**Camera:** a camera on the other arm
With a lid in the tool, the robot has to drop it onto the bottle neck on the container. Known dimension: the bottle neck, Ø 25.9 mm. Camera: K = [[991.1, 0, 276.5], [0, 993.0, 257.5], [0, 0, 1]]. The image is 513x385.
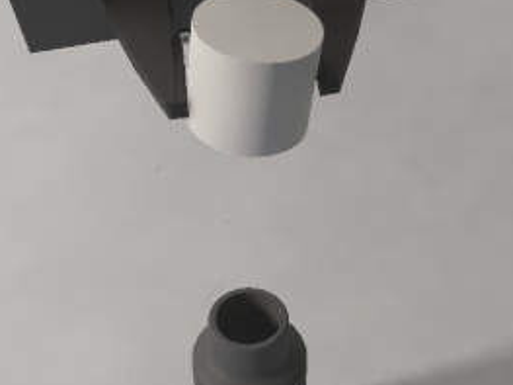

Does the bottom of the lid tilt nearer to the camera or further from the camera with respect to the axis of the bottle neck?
nearer

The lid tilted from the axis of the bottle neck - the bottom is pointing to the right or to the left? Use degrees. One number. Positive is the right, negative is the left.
-6.6

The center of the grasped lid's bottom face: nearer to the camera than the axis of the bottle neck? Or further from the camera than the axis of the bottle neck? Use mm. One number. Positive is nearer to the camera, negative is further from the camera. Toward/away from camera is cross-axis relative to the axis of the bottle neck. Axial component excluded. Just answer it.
1.3
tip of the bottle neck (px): [248, 317]
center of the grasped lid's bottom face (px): [247, 118]
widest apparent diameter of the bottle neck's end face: 77 px
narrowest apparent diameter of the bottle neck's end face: 61 px
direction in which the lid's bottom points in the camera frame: [-0.11, 0.71, 0.70]
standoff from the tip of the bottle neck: 84.1 mm
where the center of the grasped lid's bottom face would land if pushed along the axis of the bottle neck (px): [252, 320]
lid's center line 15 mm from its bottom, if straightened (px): [246, 71]
